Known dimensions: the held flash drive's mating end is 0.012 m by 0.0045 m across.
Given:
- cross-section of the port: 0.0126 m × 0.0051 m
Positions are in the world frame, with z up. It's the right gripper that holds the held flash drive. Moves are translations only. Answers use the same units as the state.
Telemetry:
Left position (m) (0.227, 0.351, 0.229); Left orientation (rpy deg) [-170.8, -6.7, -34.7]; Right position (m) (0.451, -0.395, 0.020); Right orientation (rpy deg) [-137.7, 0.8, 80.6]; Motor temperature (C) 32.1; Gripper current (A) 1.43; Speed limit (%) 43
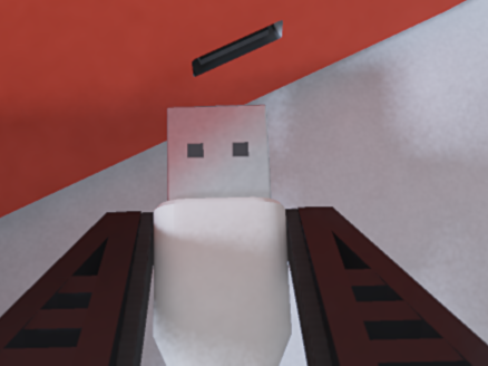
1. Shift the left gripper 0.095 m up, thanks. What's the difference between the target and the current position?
(0.000, 0.000, 0.095)
